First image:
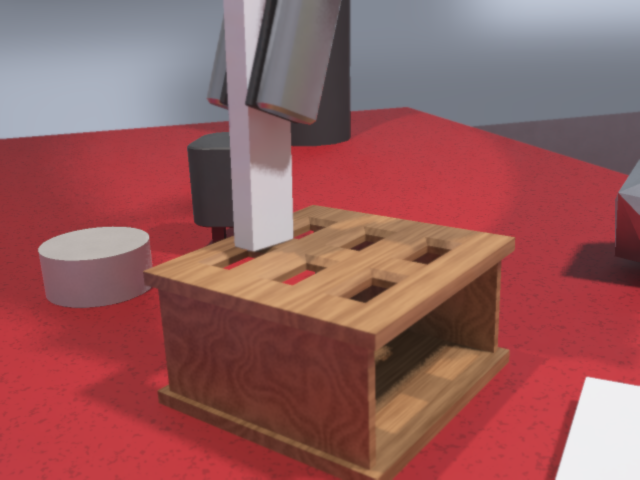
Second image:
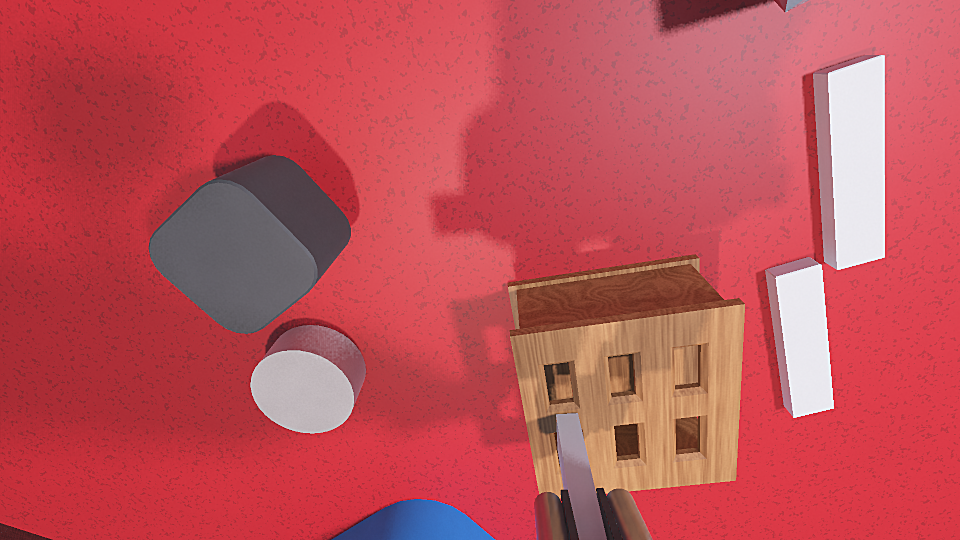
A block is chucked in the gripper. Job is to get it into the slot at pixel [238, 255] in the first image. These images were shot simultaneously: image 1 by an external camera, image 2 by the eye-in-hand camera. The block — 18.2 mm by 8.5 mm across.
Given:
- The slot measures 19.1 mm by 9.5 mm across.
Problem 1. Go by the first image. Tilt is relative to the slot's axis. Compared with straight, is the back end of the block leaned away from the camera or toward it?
Away from the camera
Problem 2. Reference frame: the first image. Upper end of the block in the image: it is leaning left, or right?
right
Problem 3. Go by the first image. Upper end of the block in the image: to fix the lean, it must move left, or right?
left
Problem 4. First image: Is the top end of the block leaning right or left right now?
Right
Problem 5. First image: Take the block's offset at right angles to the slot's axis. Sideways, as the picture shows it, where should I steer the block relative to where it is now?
Further left
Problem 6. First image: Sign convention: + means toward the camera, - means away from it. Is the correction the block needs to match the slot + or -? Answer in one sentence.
The correction is +.
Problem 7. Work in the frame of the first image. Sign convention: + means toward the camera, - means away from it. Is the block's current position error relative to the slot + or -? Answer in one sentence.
The error is -.
